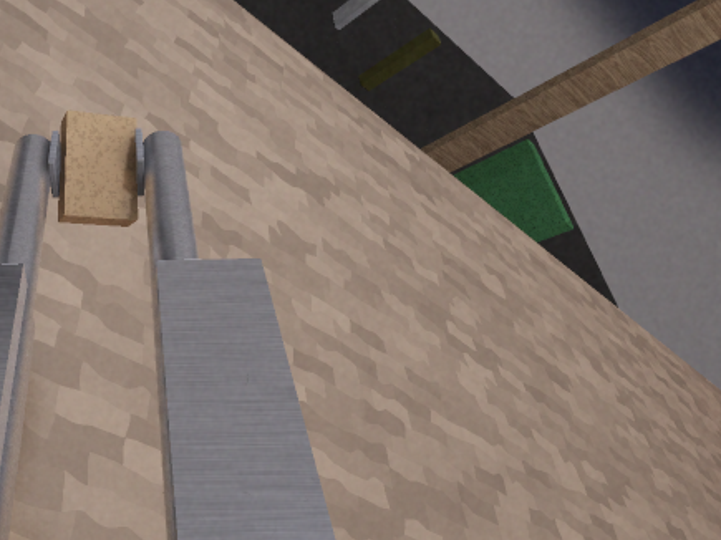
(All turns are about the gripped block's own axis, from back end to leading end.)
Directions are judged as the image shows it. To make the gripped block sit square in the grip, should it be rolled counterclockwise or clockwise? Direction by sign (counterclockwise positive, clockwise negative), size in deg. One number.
18
